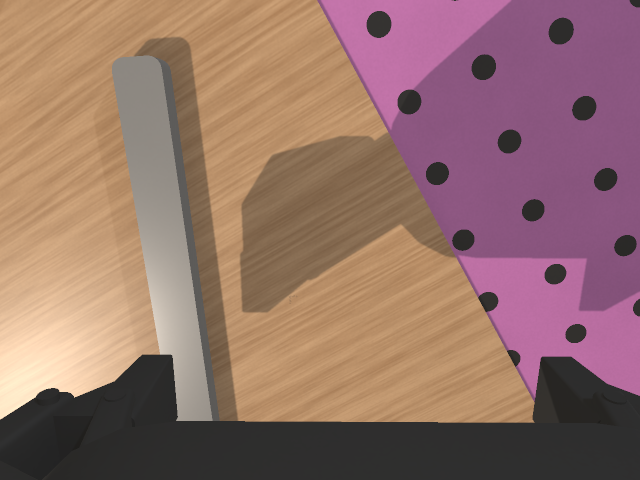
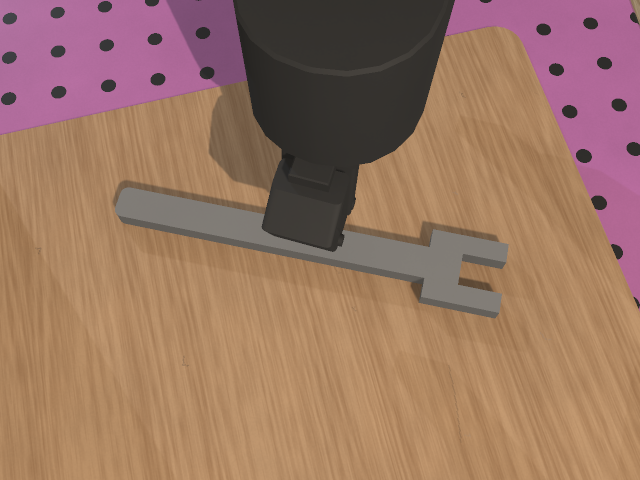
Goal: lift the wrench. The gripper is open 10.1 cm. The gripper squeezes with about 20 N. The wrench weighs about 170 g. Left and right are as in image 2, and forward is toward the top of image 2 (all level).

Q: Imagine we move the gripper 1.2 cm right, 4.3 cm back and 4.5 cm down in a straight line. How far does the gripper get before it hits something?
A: About 4.3 cm
